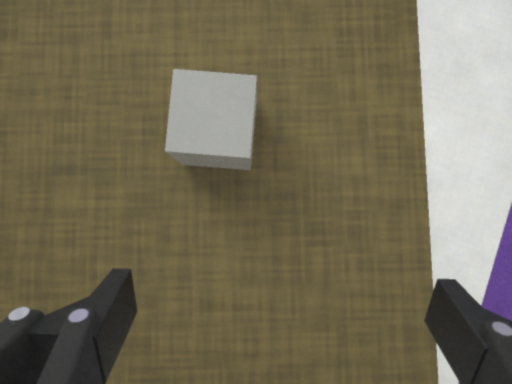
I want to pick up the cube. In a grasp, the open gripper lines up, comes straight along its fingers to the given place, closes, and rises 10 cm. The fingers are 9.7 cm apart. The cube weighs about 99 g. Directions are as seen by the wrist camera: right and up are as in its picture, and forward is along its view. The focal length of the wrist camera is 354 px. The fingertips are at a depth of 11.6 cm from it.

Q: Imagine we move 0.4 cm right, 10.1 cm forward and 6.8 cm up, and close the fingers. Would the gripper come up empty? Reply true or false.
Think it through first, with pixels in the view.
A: Open fingertips: [197, 133] and [355, 138]
Their height above the table: 3.1 cm
Way in: a finger hits the cube at [191, 152].
Answer: true
